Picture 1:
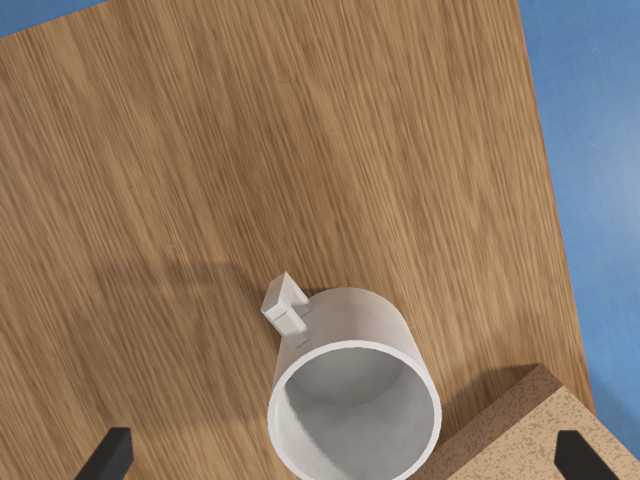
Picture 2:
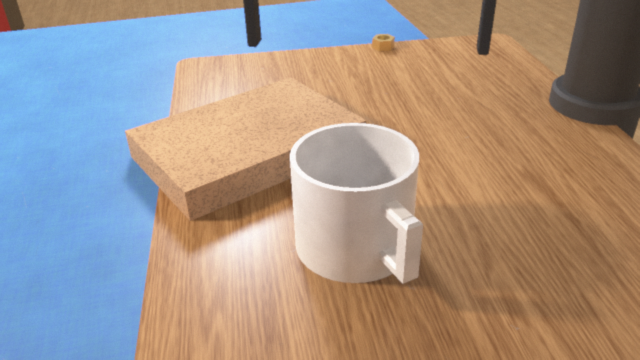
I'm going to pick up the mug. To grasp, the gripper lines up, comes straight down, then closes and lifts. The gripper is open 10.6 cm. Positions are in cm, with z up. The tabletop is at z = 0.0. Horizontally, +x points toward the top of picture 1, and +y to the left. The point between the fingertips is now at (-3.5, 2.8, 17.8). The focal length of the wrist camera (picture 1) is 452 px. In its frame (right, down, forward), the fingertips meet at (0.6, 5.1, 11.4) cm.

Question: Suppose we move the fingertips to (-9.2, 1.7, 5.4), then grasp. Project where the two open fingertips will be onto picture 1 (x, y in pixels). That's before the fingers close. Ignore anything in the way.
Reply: (255, 383) and (448, 384)

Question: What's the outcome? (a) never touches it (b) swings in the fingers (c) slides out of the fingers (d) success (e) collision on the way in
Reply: d

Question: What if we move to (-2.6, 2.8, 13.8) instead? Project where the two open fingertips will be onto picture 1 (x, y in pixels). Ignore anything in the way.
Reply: (180, 337) and (495, 339)

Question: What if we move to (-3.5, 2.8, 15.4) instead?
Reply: (166, 389) and (513, 391)

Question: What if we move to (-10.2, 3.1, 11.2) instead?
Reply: (204, 476) and (451, 477)

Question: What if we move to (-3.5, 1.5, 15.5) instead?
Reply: (210, 391) and (560, 394)

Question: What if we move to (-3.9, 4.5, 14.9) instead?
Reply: (120, 392) and (454, 394)

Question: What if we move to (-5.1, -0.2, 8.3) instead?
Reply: (283, 336) and (511, 337)

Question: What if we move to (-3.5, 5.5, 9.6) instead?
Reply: (150, 315) and (396, 317)
